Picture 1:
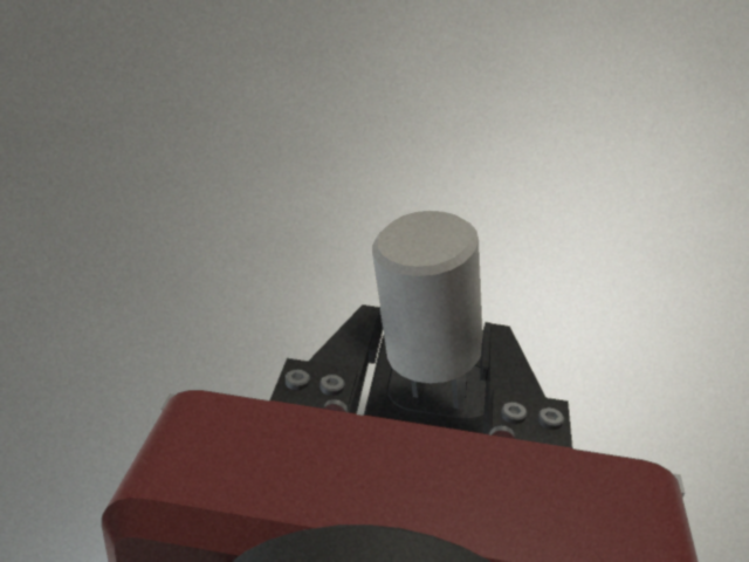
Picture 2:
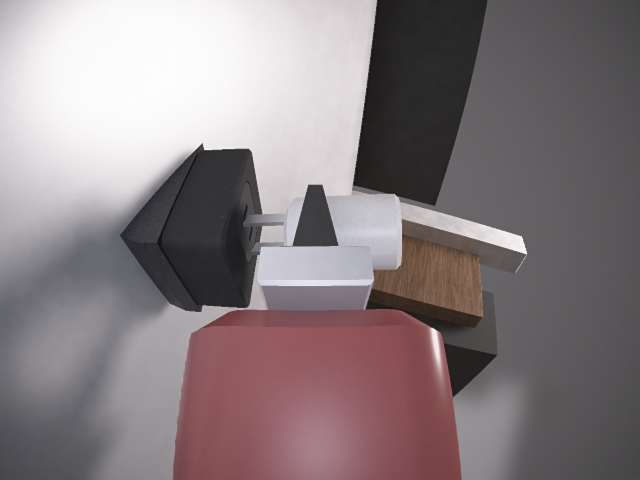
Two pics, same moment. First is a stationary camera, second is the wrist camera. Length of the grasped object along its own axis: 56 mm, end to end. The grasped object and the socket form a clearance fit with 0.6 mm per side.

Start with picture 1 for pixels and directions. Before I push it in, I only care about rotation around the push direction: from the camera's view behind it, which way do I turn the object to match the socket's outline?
Counterclockwise
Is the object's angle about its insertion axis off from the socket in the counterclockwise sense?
No.
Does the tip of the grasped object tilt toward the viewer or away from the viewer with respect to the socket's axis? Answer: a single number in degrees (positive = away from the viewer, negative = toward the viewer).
5
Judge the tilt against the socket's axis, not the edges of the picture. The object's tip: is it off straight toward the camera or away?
Away, by 5°.
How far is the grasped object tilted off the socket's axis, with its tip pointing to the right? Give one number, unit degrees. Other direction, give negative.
10
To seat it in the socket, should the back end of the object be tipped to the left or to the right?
right
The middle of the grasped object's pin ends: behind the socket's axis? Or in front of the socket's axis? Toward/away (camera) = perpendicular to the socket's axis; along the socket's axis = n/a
In front
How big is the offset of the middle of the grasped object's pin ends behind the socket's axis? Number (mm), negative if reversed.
-6.2
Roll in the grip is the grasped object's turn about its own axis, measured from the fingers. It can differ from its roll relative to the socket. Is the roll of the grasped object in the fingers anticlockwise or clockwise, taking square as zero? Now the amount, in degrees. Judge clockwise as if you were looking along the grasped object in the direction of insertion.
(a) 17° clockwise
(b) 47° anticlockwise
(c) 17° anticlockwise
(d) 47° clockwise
a
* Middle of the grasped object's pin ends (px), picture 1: [439, 396]
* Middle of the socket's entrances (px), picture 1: [440, 385]
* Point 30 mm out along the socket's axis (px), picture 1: [453, 304]
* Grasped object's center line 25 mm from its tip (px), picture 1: [433, 331]
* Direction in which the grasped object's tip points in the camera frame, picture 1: [0.12, 0.79, 0.60]
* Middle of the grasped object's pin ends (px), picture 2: [249, 235]
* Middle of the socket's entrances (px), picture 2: [248, 223]
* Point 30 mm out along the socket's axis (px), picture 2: [323, 224]
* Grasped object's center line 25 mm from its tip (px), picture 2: [312, 233]
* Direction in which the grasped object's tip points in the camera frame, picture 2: [-0.98, 0.02, 0.19]
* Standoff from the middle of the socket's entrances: 1.4 mm
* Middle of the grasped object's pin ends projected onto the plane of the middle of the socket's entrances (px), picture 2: [245, 235]
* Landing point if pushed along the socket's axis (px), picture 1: [439, 399]
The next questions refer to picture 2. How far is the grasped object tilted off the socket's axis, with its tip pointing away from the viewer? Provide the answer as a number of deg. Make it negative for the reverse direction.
11
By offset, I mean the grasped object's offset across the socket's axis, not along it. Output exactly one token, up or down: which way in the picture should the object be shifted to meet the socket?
up
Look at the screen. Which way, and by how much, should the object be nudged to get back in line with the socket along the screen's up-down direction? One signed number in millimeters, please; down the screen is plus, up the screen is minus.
-4.7 mm
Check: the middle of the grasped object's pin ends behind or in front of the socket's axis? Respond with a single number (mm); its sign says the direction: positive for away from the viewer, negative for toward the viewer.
-4.0
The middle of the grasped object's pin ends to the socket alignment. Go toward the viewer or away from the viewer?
Away
